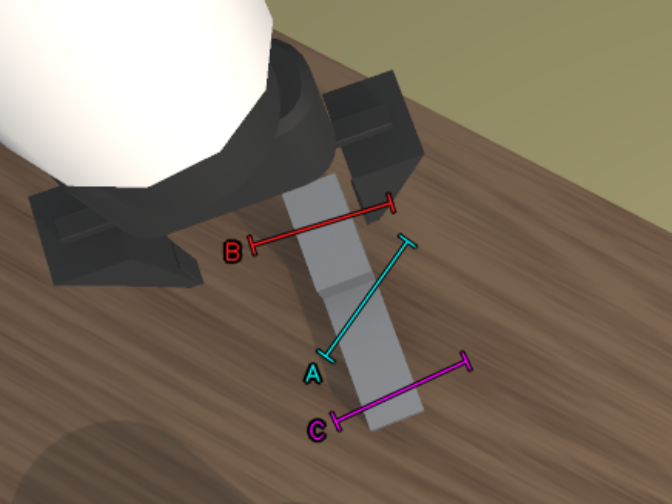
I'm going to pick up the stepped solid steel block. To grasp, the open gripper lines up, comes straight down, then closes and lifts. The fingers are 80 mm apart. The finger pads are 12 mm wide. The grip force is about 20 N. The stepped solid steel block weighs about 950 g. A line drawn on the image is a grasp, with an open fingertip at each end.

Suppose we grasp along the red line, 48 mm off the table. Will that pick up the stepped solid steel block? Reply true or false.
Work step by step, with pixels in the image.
Open fingertips: (252, 245) and (391, 203)
Way in: clear.
Between the pads: nothing. They close 5 mm short of it.
Answer: false
